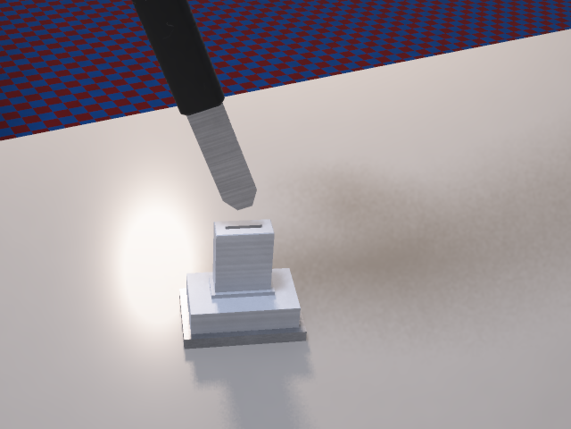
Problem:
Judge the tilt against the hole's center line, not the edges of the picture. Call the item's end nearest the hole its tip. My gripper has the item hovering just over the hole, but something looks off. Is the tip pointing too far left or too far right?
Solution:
Too far right.
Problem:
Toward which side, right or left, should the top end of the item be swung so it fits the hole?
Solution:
right
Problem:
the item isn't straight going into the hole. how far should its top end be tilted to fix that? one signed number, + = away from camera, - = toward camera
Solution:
+2°
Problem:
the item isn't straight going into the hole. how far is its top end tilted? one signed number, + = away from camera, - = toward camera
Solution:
-2°
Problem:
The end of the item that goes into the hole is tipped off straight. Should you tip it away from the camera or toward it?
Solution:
toward
